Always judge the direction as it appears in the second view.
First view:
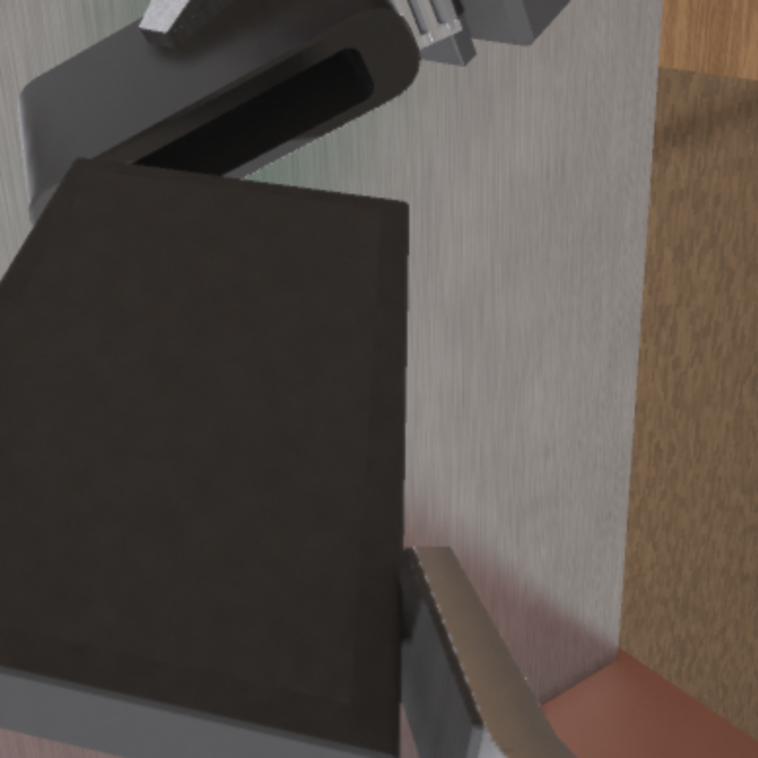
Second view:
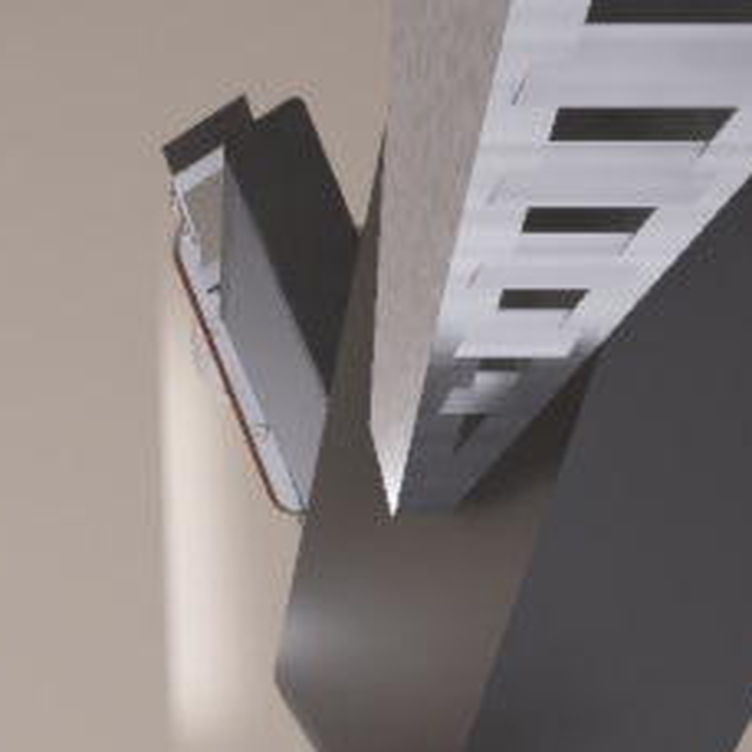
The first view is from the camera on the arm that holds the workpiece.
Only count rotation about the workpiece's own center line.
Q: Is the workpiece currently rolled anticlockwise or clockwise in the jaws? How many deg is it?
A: anticlockwise, 1°
